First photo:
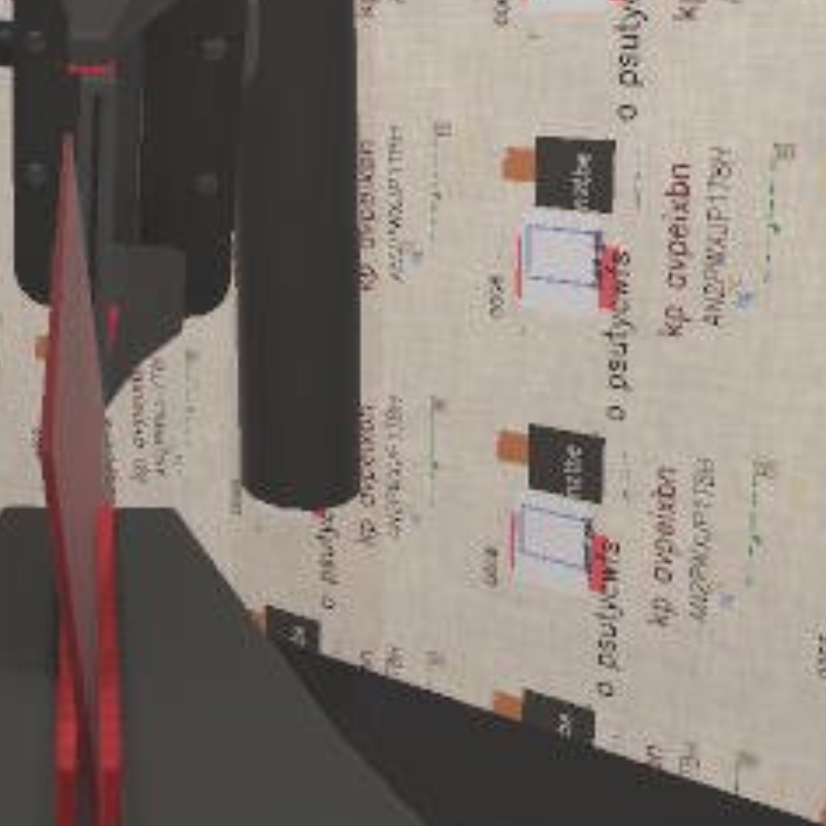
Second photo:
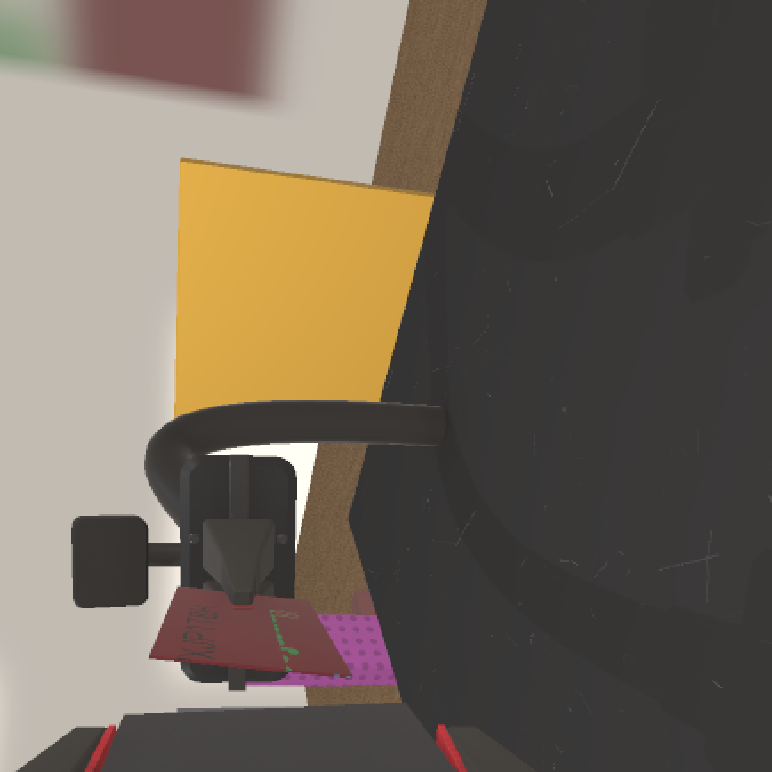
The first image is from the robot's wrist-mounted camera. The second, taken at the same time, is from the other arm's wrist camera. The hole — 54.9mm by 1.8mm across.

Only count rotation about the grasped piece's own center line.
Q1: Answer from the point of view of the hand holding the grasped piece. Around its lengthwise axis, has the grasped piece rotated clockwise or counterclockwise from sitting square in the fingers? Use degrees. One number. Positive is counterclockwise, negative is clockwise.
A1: 6.6

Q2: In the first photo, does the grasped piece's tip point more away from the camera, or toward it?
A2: Away

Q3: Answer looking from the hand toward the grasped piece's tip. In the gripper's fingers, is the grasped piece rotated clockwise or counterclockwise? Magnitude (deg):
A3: Counterclockwise, 6.6°

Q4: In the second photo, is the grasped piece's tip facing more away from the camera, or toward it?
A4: Toward
